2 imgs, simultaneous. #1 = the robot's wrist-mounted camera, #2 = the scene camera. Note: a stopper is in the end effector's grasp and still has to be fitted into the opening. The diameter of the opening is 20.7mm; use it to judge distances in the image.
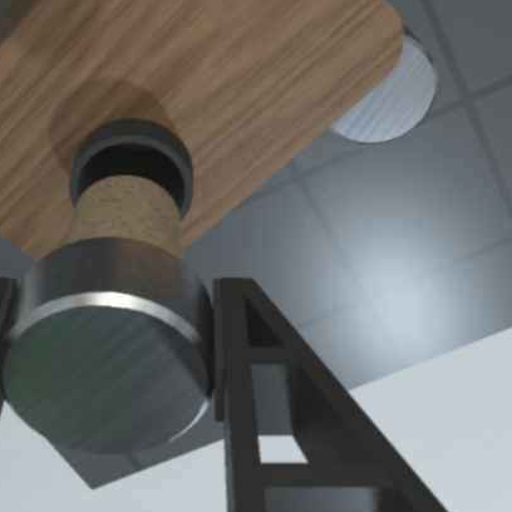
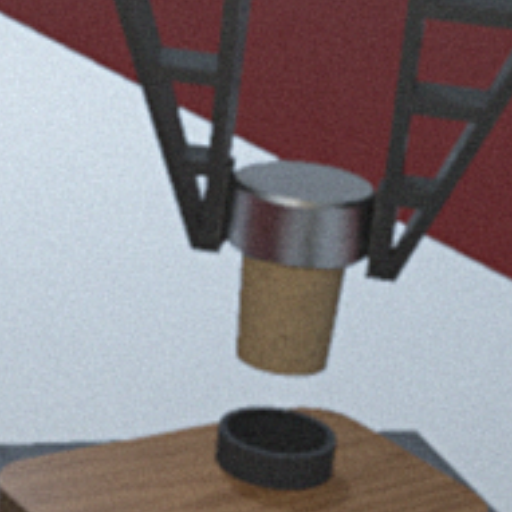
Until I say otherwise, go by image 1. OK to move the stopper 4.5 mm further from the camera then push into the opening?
Yes. It's already straight, so go ahead.

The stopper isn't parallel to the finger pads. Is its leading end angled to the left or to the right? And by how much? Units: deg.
0.0°

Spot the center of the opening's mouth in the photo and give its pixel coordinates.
[131, 190]

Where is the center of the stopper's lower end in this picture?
[126, 221]

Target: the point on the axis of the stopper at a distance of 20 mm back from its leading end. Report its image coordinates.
[116, 298]

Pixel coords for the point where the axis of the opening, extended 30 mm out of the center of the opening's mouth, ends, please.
[119, 288]

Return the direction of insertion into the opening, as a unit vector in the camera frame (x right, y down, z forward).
[-0.01, -0.47, 0.88]

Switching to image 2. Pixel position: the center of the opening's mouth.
[277, 431]

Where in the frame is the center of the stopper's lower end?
[281, 358]

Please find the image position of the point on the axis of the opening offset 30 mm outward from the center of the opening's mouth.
[293, 292]

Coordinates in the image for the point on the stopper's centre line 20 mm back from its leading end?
[293, 263]

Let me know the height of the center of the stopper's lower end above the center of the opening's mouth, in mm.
17.6

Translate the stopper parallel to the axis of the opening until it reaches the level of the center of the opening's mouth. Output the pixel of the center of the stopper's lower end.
[271, 439]

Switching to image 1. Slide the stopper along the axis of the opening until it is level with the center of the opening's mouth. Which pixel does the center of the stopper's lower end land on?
[133, 170]

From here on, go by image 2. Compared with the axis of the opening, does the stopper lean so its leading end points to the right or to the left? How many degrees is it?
0.6° left

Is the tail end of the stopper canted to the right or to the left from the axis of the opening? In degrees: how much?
0.6° right
